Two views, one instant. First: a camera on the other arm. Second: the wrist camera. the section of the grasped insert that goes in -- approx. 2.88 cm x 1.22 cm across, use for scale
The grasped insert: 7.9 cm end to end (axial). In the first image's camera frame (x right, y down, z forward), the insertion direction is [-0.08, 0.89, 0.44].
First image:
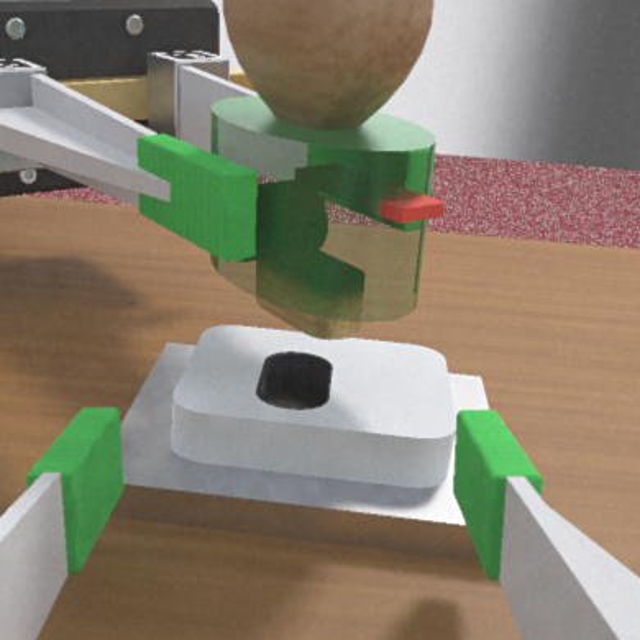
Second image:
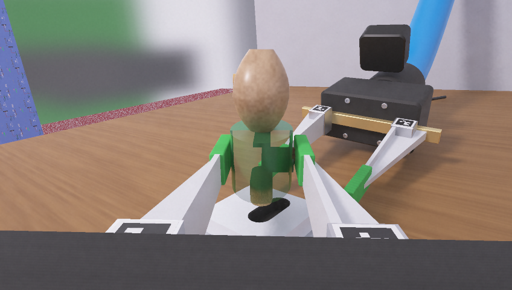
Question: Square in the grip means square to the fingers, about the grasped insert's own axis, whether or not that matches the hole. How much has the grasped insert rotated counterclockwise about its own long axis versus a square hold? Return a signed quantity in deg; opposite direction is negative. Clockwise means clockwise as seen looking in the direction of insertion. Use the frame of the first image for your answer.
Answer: 0

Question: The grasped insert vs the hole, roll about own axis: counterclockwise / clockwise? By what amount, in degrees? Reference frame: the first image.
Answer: 39° counterclockwise

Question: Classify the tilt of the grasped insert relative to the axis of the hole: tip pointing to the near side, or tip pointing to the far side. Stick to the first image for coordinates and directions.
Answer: Far side

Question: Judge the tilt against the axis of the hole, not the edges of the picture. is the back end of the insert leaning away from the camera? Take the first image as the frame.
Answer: no

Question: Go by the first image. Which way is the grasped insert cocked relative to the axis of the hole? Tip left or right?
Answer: Right

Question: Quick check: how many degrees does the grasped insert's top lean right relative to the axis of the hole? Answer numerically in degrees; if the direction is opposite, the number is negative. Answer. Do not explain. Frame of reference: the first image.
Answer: -2

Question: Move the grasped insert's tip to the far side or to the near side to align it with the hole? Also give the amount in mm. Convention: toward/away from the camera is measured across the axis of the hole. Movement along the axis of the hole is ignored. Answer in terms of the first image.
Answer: 5 mm to the near side

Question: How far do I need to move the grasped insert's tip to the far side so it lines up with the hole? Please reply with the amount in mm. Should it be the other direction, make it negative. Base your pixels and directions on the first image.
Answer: -5
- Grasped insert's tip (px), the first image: [306, 316]
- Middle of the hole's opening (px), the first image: [295, 378]
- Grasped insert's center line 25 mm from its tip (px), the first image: [313, 195]
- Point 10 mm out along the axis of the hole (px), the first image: [300, 333]
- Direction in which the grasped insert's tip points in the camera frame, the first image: [-0.03, 0.87, 0.48]
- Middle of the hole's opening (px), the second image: [269, 209]
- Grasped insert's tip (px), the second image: [261, 194]
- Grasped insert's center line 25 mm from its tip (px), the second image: [261, 153]
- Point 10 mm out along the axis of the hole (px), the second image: [268, 194]
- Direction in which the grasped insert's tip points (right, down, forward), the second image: [0.01, 0.95, 0.30]
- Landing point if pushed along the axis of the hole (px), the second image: [262, 212]
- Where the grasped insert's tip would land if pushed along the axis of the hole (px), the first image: [300, 369]

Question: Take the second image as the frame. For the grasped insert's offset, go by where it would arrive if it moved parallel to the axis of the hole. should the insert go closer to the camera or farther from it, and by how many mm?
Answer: farther from the camera, 4 mm
